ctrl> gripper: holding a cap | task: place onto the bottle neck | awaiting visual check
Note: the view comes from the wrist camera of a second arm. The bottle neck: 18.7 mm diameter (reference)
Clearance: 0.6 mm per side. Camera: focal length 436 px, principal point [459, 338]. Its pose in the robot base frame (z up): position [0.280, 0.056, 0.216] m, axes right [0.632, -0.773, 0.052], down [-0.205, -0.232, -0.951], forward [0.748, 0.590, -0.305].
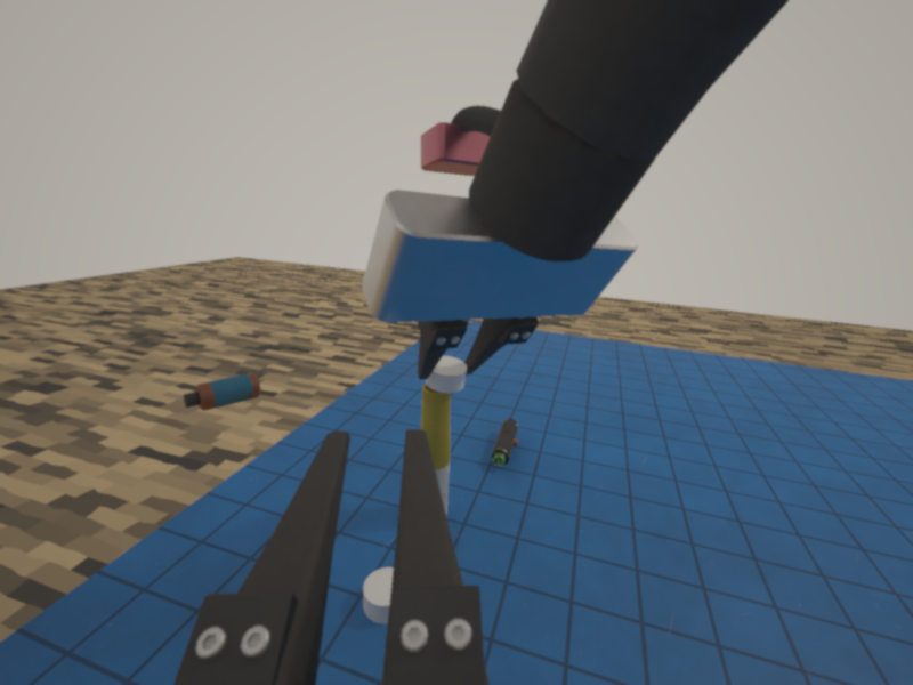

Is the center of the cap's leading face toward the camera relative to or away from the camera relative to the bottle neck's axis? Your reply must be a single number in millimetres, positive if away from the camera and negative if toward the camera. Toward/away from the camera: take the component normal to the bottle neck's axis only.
-2.4
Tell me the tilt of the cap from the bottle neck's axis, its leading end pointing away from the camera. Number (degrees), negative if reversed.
8
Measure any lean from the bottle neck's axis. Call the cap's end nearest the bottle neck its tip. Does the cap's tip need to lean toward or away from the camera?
It needs to lean toward the camera.
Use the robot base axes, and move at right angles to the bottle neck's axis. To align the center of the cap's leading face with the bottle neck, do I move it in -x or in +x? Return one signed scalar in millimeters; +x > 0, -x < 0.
-1.4
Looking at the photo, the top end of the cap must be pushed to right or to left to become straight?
left
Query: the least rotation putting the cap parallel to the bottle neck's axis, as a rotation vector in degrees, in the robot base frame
[-9, 3, 0]
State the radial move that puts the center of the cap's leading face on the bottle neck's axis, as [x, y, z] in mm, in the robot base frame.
[-1.4, 5.4, 0.0]
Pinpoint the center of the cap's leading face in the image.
[444, 382]
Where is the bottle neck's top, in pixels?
[436, 387]
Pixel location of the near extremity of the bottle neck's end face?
[436, 393]
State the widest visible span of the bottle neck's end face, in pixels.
29
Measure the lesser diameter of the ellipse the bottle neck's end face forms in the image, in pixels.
12
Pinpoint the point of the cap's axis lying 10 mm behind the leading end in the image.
[446, 369]
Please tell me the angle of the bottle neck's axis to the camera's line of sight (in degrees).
66
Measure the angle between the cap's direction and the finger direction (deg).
25
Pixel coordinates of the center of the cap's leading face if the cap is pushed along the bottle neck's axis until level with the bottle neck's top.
[444, 389]
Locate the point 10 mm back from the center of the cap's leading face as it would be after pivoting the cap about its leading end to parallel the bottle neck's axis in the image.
[445, 368]
